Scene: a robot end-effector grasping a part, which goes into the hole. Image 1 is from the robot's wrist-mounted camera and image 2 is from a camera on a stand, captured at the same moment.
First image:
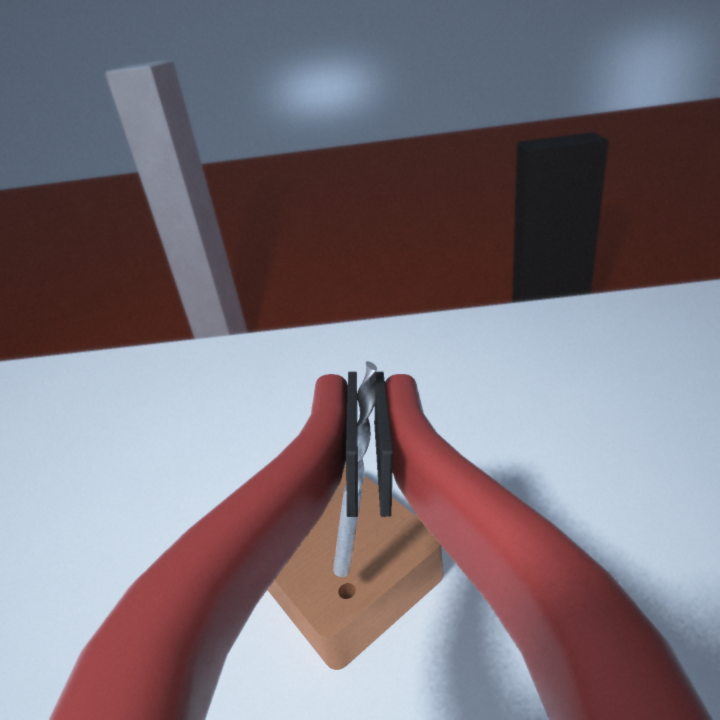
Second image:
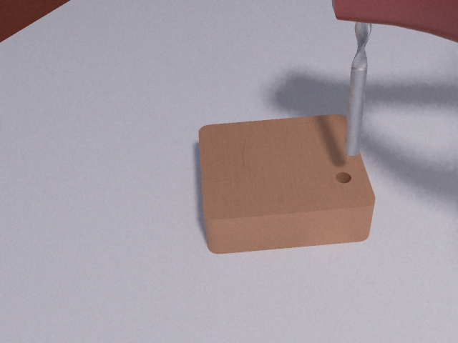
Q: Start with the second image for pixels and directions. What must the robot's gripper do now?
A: Tilt the part's upper end 16 deg closer to the camera, pivoting on its leading end. Shift the part 1.6 mm left and 0.6 mm farther from the camera. Then slide it straight in.
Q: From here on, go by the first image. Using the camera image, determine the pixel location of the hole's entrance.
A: (346, 590)
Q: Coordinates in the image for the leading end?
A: (341, 571)
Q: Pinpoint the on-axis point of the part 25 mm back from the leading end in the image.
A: (351, 499)
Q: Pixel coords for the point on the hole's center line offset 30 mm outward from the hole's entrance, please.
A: (331, 521)
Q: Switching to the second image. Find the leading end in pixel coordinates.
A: (351, 153)
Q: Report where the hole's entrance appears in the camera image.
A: (343, 177)
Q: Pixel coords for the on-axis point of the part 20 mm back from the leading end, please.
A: (356, 93)
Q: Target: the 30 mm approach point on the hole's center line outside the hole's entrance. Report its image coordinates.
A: (351, 105)
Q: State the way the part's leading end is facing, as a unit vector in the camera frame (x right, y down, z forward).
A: [0.01, 0.88, 0.47]
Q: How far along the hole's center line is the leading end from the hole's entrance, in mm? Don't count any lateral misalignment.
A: 11.4 mm
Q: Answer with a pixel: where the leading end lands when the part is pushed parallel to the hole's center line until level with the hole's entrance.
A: (348, 179)
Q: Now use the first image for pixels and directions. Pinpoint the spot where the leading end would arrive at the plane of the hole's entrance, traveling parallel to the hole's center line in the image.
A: (346, 596)
